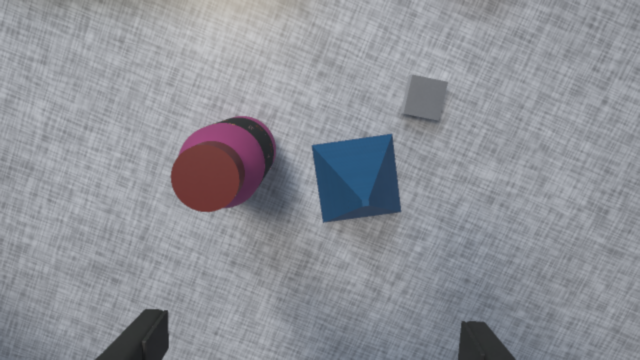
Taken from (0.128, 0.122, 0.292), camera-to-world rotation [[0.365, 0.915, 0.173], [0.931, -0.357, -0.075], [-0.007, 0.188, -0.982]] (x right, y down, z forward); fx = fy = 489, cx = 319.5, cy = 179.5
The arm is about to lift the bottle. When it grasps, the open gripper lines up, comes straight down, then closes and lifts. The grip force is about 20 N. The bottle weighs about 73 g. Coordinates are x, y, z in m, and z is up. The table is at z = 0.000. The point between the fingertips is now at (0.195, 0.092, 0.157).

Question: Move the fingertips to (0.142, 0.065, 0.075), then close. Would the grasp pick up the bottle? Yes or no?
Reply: Yes

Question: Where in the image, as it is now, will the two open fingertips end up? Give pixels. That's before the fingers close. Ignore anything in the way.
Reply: (119, 160) and (313, 167)
